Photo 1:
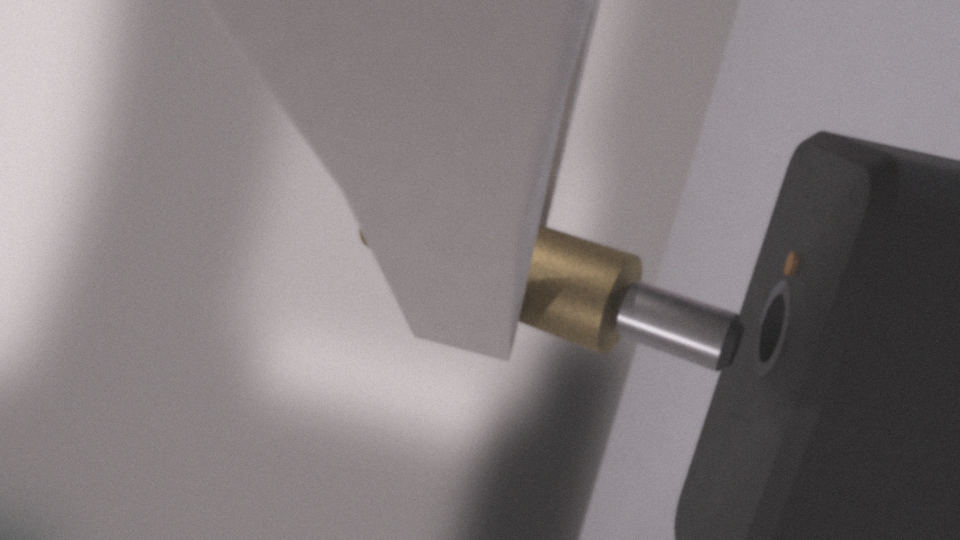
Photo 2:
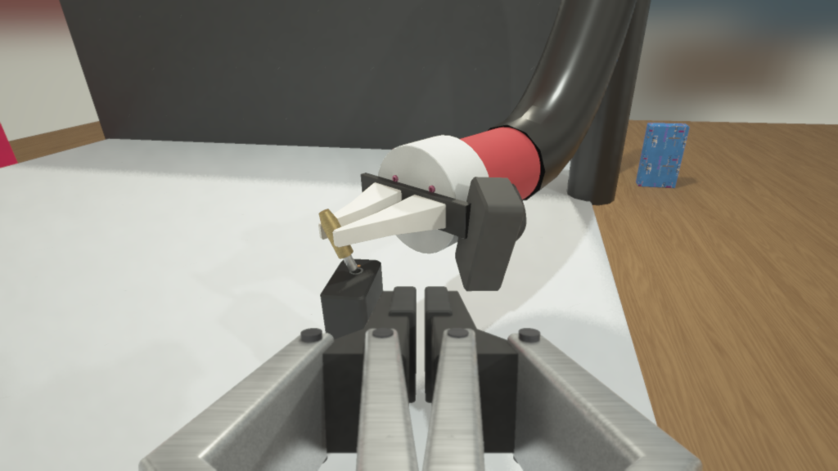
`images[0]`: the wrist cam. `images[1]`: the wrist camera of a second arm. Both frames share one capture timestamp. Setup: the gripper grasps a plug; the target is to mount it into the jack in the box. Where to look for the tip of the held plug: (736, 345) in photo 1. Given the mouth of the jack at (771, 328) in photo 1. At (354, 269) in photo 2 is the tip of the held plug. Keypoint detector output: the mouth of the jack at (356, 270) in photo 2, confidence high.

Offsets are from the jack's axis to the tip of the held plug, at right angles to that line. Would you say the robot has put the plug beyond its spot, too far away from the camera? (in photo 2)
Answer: No

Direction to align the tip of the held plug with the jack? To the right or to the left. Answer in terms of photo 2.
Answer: right

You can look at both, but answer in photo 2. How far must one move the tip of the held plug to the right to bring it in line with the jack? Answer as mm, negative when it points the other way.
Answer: 1.2

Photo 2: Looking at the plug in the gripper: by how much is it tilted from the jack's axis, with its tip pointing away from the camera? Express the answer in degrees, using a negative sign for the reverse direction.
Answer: -6.0
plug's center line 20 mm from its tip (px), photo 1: (537, 275)
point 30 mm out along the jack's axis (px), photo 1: (437, 246)
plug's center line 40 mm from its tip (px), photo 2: (323, 211)
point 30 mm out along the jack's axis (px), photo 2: (351, 226)
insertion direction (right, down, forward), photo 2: [0.02, 0.90, 0.44]
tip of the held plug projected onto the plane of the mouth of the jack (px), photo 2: (354, 272)
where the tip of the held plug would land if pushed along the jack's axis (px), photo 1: (762, 352)
